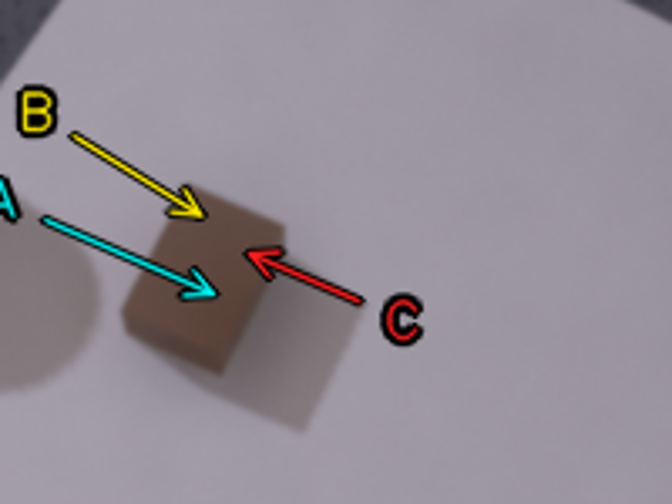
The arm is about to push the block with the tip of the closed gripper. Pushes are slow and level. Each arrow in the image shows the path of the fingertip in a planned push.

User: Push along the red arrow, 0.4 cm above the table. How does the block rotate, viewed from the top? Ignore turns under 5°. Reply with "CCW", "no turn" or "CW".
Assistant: CCW
